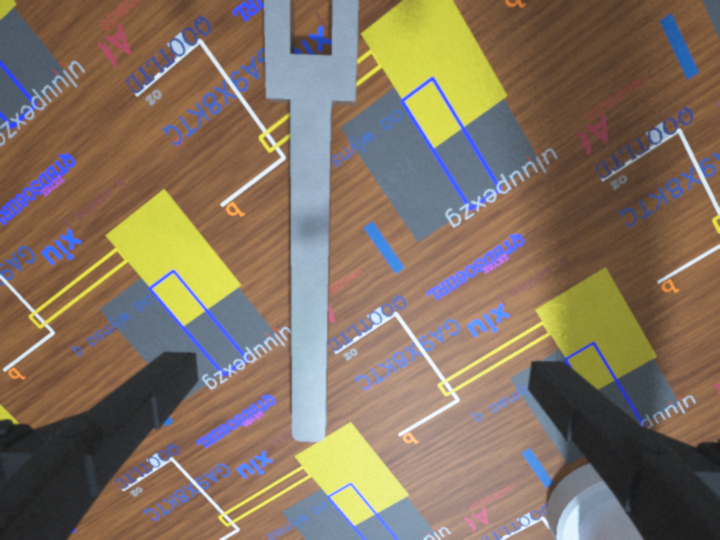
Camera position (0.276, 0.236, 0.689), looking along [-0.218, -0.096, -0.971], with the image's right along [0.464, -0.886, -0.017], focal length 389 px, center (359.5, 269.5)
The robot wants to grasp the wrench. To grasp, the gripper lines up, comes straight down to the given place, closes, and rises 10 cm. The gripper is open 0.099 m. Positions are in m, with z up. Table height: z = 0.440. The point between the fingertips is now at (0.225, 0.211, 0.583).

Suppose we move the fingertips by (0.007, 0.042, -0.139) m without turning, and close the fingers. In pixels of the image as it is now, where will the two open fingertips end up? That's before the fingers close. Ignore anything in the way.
(233, 224) and (389, 227)

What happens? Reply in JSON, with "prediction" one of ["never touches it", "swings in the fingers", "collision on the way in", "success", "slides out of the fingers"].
{"prediction": "success"}

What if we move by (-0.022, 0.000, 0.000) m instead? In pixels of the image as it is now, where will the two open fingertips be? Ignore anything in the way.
(171, 424) and (488, 432)

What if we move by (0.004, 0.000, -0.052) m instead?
(252, 301) and (484, 306)

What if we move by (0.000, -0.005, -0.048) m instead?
(255, 317) and (492, 322)

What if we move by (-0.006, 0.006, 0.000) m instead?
(172, 374) and (501, 382)

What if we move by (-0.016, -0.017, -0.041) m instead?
(263, 368) and (502, 374)

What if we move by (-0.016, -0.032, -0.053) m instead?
(301, 368) and (522, 374)

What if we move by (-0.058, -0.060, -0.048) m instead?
(314, 472) and (526, 478)
